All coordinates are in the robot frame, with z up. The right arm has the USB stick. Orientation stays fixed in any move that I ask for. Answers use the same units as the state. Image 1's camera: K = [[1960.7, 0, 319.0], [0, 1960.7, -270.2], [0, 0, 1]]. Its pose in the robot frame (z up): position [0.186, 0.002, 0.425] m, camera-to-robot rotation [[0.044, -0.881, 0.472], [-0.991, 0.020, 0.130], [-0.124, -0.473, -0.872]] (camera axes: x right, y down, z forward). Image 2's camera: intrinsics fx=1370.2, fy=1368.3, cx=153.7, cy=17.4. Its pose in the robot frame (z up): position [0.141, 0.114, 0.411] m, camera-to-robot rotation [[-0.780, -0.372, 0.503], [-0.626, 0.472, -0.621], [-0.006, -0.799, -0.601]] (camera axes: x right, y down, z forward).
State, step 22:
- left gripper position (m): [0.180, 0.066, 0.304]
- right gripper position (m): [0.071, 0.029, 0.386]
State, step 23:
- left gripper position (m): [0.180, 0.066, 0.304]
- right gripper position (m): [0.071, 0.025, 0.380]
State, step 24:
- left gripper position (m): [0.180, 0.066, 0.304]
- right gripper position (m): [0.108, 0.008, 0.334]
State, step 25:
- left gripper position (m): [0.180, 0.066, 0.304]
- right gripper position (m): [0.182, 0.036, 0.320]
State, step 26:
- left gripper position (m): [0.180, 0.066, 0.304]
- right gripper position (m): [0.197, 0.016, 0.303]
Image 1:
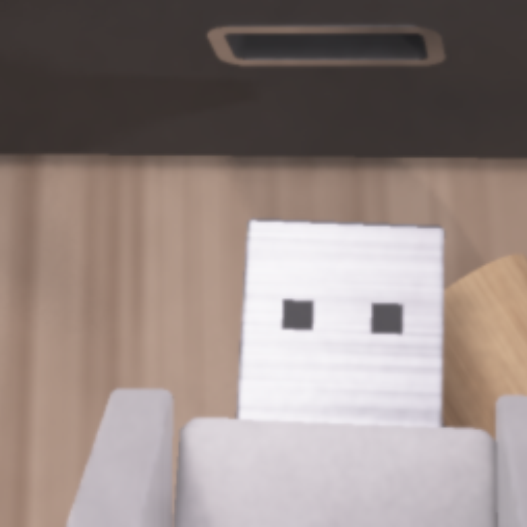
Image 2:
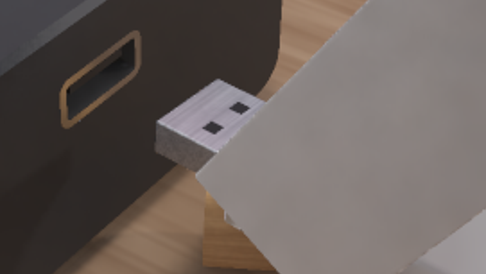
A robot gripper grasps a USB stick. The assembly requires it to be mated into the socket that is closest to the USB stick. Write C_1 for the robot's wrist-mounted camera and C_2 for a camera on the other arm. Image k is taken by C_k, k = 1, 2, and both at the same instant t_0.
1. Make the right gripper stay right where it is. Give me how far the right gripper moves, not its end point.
[0.000, 0.000, 0.000]

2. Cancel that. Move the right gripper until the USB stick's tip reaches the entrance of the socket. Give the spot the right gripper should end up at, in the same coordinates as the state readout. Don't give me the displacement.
[0.209, 0.018, 0.303]

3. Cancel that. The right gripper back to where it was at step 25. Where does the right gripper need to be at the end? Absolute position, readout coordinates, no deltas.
[0.182, 0.036, 0.320]
